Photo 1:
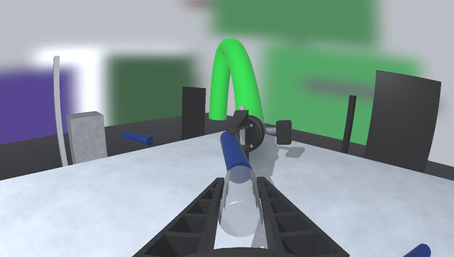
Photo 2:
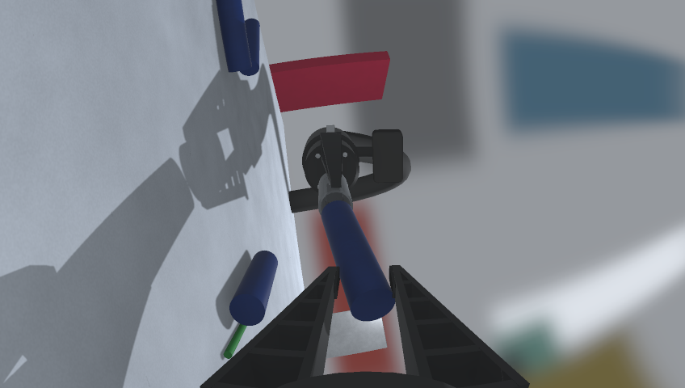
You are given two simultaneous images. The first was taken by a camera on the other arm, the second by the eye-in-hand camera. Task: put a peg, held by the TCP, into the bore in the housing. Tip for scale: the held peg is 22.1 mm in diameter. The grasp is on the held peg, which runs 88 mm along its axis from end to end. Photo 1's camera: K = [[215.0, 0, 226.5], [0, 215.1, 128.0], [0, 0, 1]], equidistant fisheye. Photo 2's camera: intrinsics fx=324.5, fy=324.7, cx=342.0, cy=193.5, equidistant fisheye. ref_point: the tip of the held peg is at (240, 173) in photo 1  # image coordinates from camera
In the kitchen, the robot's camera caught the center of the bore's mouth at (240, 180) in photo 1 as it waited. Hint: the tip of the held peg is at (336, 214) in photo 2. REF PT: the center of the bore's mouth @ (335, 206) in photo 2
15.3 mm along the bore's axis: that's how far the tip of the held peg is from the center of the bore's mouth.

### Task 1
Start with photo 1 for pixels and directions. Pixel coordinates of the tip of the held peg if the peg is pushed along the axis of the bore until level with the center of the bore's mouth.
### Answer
(240, 180)
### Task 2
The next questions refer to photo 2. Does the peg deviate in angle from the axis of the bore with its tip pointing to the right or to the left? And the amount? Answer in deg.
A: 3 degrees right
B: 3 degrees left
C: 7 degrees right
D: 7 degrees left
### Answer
D
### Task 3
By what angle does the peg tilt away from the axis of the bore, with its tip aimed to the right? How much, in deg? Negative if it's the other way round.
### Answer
-7
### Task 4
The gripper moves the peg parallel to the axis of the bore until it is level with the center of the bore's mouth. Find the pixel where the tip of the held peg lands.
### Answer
(335, 207)
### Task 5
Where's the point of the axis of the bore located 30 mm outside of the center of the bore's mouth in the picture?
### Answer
(337, 222)
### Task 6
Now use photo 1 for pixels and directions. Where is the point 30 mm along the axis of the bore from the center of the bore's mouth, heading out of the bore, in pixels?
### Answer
(240, 167)
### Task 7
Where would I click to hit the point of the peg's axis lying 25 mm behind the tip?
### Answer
(236, 160)
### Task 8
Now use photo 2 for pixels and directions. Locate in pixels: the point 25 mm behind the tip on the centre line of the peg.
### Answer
(344, 234)
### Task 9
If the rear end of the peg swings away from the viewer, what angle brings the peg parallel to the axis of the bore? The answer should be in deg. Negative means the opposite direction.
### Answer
-10
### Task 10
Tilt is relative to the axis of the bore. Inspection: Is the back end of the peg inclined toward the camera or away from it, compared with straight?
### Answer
The back end is inclined 10° away from the camera.
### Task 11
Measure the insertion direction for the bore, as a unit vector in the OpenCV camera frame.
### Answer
[-0.06, -0.30, 0.95]
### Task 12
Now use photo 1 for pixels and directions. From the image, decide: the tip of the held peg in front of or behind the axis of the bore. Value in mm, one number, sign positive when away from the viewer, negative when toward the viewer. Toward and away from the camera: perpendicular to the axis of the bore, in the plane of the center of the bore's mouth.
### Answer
-0.1
